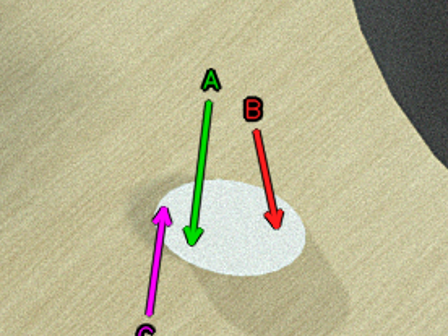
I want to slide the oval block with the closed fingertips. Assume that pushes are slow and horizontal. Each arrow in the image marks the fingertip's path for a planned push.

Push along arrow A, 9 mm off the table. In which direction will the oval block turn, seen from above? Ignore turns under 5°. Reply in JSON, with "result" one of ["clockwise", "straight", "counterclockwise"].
{"result": "counterclockwise"}
